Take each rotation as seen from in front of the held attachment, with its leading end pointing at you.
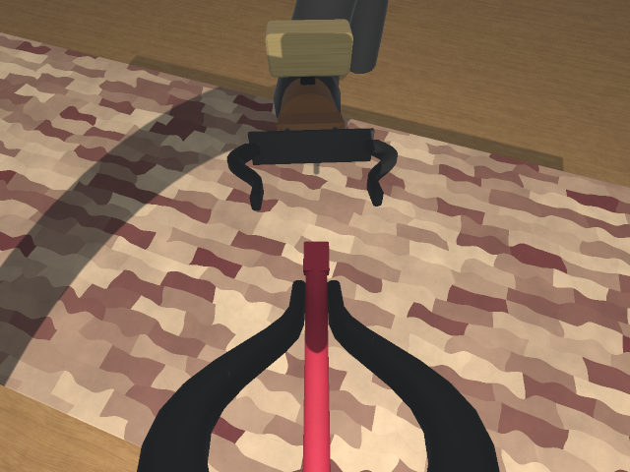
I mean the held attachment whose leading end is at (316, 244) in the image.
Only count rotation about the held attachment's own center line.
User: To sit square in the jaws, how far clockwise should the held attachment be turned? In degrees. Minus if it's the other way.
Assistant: 0
